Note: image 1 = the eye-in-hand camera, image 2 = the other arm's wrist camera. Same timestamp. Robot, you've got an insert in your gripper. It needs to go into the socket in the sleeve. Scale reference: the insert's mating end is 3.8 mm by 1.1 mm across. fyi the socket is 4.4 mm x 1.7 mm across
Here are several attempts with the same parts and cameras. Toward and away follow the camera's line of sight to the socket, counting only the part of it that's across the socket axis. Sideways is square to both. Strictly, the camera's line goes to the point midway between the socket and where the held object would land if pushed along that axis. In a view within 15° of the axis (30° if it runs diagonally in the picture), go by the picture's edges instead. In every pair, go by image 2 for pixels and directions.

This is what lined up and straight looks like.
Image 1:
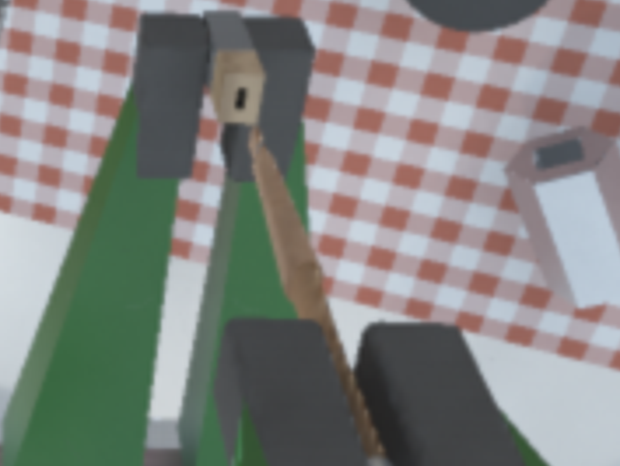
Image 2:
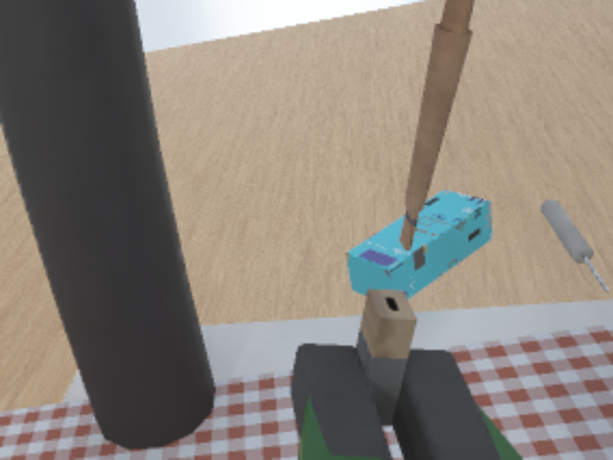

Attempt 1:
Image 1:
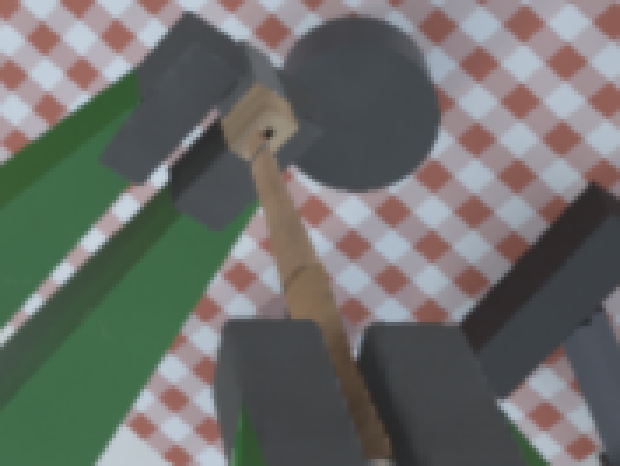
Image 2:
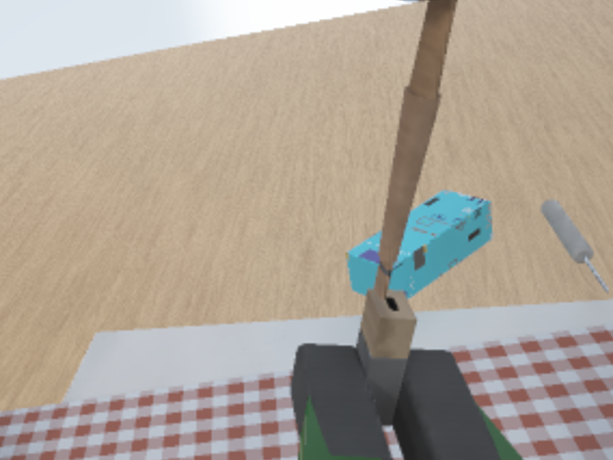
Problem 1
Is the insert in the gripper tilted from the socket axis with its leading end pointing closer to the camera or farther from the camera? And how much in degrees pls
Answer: 0°
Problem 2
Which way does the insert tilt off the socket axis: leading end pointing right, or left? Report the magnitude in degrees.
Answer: 0°
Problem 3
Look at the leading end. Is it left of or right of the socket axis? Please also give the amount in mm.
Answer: 2.3 mm left

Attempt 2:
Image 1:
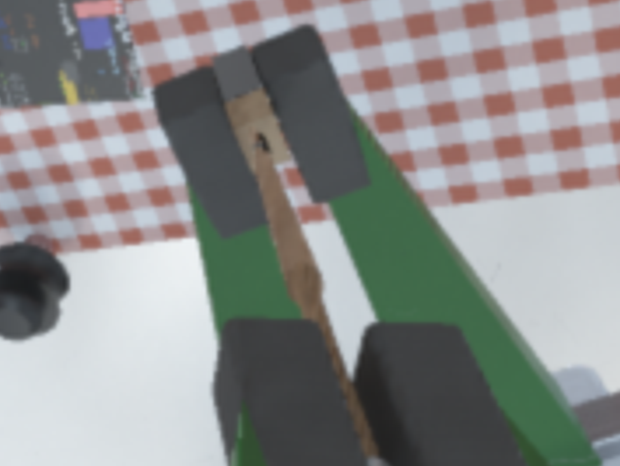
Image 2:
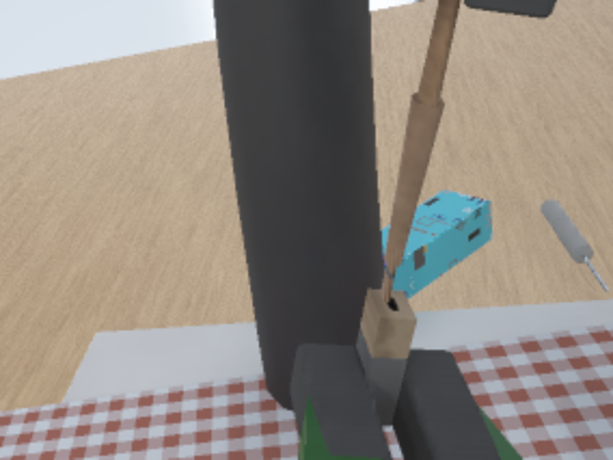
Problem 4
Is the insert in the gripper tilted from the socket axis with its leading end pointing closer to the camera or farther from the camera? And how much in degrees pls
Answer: 0°
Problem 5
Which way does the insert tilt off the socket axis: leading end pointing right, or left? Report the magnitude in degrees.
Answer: 0°
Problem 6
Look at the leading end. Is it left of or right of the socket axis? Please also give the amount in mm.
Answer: 1.4 mm left

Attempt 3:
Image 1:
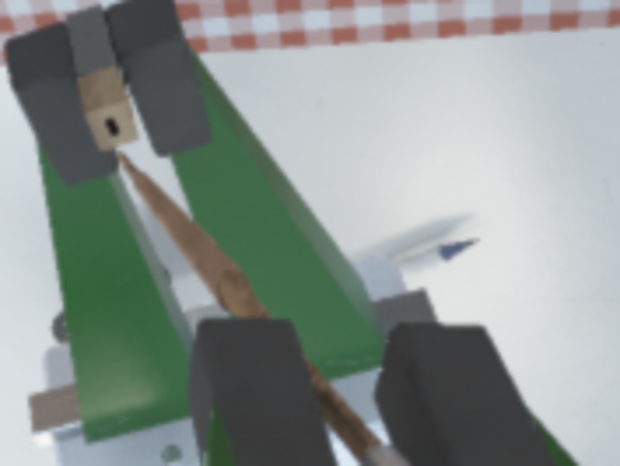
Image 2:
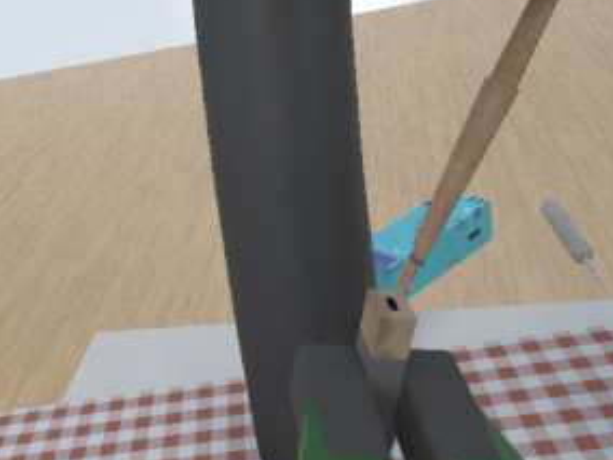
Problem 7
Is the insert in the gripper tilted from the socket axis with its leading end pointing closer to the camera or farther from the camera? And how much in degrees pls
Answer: 17° closer
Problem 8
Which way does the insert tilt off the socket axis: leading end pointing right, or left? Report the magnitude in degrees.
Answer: 12° left
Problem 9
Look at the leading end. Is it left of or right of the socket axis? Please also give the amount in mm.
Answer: 1.0 mm right

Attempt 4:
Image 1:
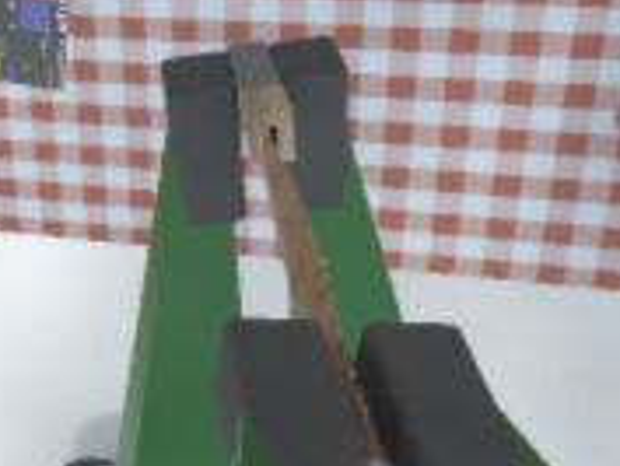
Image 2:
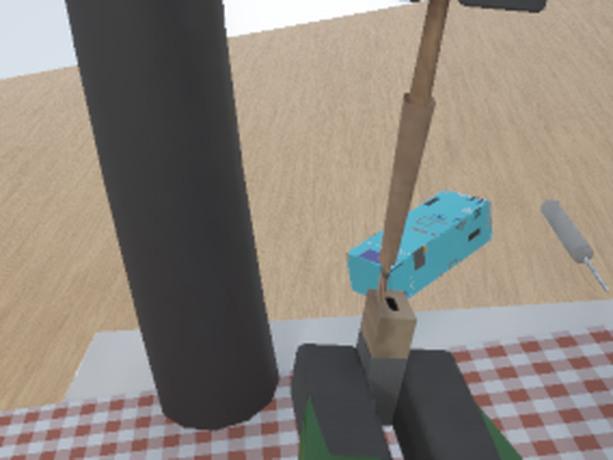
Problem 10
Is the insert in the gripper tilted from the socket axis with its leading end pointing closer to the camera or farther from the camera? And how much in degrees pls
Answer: 1° farther
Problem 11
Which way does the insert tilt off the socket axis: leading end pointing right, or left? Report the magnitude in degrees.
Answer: 1° right
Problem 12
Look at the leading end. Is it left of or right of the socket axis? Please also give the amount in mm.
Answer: 2.1 mm left
